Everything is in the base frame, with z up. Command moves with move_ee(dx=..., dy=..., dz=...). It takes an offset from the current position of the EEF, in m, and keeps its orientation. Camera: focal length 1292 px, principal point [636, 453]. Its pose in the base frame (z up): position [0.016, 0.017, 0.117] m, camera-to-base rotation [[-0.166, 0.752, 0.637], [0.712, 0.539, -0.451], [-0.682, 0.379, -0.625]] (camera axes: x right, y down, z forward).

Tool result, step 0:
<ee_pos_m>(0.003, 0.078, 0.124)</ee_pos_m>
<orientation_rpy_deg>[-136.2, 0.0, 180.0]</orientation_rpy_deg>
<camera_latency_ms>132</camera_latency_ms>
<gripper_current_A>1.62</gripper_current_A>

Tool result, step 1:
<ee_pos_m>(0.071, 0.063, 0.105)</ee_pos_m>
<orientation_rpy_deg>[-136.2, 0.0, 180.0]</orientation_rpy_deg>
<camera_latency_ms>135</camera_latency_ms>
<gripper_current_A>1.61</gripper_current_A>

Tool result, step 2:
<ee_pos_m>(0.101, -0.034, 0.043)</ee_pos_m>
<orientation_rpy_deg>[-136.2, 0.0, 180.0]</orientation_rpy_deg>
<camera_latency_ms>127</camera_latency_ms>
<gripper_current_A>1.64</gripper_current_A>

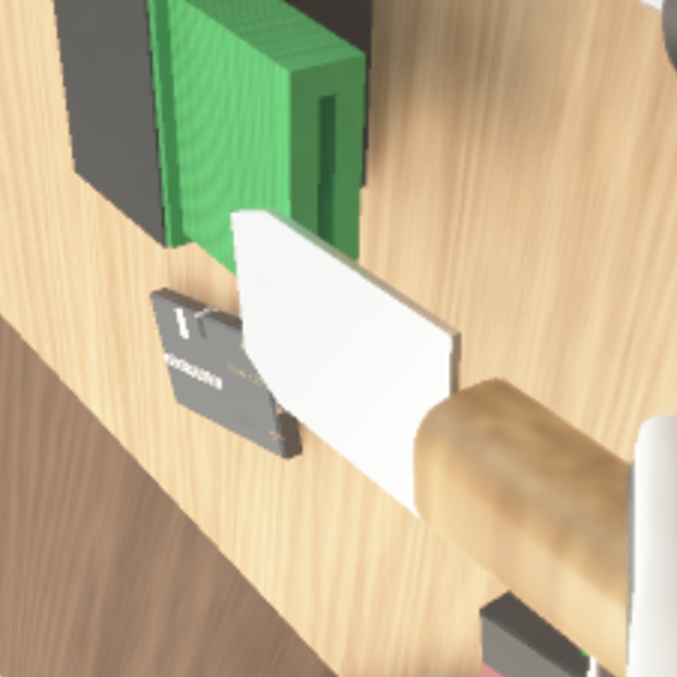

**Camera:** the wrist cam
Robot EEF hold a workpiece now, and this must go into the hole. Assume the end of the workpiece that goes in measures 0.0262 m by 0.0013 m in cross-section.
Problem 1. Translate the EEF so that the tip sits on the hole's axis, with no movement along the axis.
move_ee(dx=-0.005, dy=0.000, dz=-0.016)
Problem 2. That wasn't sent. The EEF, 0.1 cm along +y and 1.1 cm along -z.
move_ee(dx=0.000, dy=0.001, dz=-0.011)
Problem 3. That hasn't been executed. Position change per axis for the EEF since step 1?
(0.030, -0.097, -0.062)
